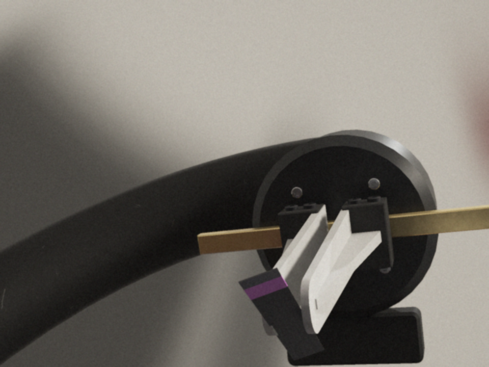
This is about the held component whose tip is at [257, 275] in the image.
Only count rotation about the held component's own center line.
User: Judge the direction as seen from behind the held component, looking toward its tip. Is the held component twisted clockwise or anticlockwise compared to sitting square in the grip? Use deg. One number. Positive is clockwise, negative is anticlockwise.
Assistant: 17
